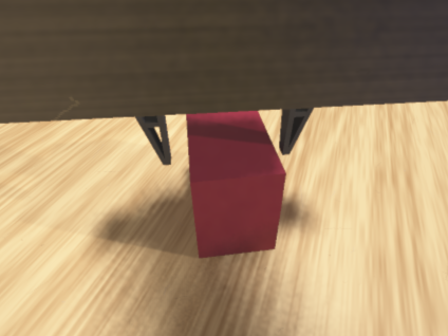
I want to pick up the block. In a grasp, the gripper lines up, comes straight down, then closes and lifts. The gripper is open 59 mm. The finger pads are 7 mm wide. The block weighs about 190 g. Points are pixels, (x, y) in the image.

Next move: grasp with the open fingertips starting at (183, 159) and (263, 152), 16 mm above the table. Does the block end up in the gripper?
Yes.
